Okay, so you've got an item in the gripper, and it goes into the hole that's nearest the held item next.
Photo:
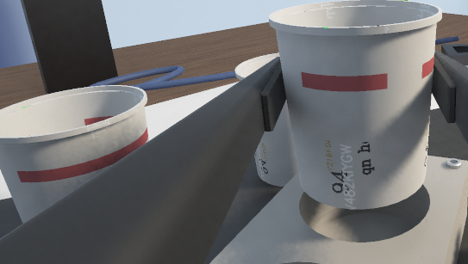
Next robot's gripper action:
It's lined up and straight, so slide it straight in.
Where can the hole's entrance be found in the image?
(364, 198)
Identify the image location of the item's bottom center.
(362, 171)
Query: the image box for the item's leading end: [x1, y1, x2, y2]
[299, 143, 425, 209]
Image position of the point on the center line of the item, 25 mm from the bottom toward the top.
(359, 103)
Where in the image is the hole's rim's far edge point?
(363, 165)
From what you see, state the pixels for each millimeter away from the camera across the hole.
1.6
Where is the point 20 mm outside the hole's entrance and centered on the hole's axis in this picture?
(362, 147)
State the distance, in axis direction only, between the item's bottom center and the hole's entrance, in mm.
10.9 mm
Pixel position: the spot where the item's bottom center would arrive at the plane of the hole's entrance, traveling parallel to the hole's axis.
(363, 198)
